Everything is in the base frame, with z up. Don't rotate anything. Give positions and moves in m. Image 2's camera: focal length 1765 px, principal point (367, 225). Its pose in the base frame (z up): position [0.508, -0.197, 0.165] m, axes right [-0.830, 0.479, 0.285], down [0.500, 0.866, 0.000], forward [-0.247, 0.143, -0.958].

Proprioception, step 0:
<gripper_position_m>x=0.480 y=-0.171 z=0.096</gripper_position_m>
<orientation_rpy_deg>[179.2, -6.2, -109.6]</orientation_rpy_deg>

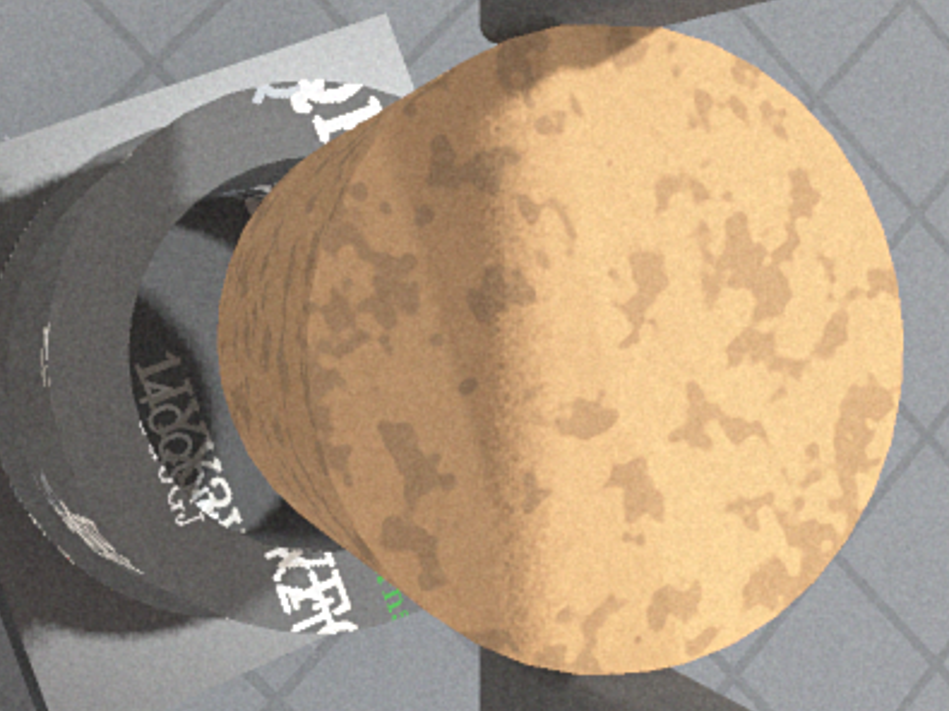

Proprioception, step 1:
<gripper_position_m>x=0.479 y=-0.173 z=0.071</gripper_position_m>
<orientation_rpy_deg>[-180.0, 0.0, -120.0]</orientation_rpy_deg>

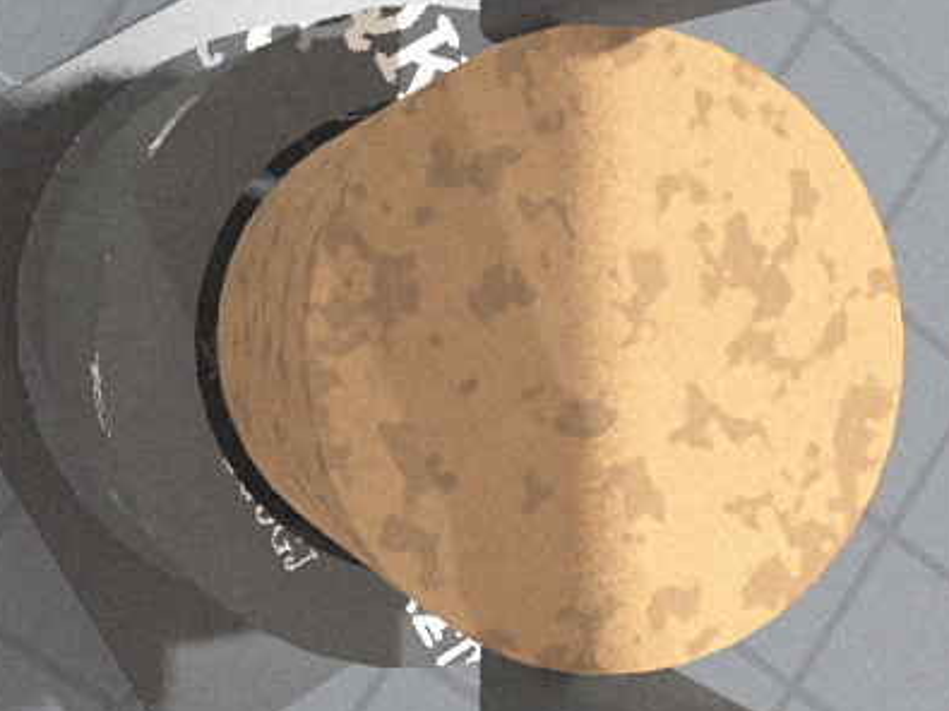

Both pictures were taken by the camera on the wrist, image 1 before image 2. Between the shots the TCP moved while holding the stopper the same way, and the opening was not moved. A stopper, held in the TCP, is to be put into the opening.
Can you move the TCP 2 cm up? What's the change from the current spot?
x=0.000 y=0.000 z=0.020

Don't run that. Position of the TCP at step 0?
x=0.480 y=-0.171 z=0.096
